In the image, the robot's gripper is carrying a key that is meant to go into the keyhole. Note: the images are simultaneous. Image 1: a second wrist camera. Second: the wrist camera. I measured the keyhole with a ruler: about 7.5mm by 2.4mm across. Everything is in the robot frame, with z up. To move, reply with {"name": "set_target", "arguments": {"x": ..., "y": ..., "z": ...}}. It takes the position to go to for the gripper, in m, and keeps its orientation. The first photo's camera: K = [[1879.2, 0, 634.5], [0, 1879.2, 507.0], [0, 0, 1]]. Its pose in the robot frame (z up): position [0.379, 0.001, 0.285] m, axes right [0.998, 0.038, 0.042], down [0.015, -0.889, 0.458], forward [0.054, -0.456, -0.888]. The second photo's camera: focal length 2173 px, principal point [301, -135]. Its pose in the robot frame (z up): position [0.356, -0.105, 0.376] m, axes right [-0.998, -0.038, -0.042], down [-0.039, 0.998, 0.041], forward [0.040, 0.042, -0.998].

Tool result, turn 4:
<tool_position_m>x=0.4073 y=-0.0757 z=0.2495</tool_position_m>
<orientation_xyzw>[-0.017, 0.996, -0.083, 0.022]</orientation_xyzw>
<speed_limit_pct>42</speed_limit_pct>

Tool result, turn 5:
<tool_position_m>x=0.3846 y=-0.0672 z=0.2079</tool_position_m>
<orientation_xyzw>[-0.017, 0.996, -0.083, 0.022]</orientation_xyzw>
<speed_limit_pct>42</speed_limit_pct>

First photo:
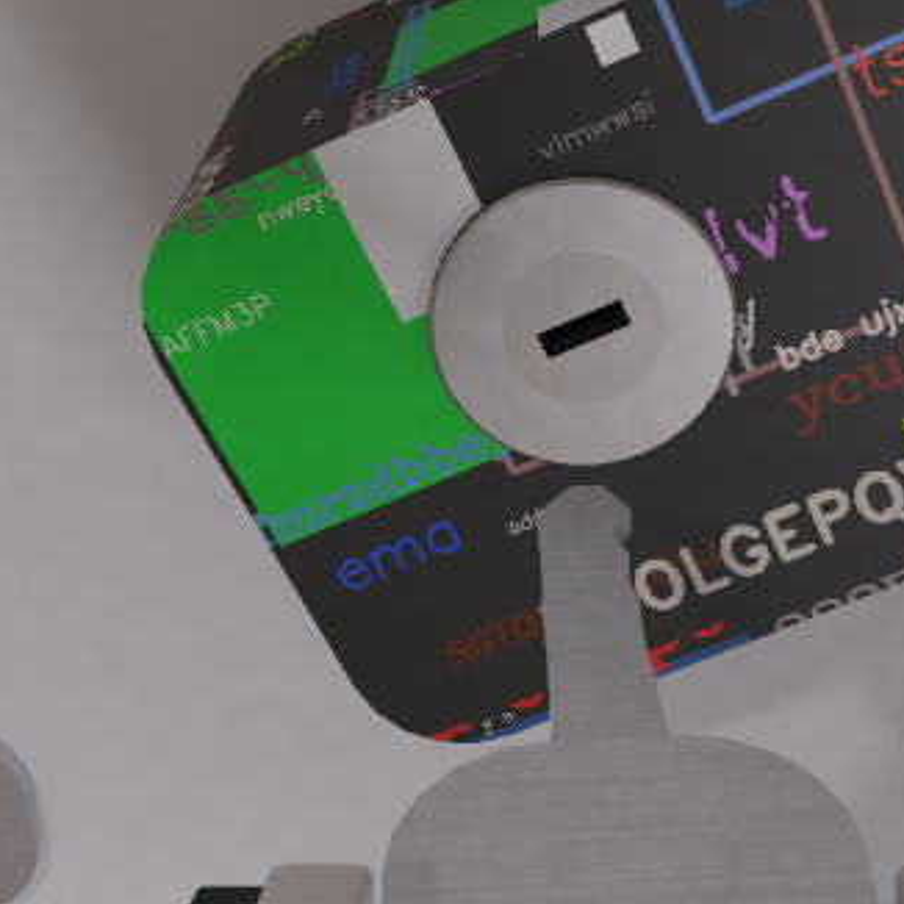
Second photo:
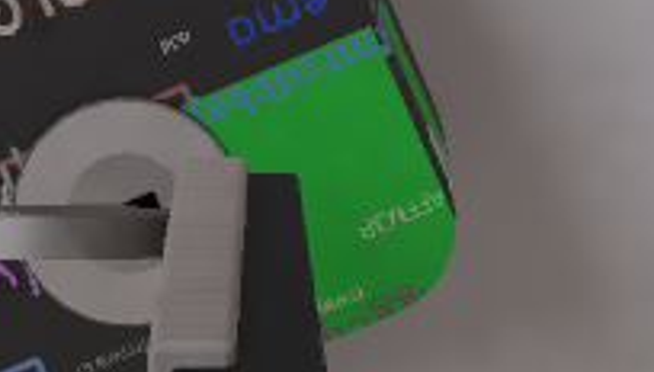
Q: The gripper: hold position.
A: {"name": "set_target", "arguments": {"x": 0.3846, "y": -0.0672, "z": 0.2079}}
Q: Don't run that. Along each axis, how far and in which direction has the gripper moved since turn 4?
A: x=-0.0227 y=0.0085 z=-0.0416
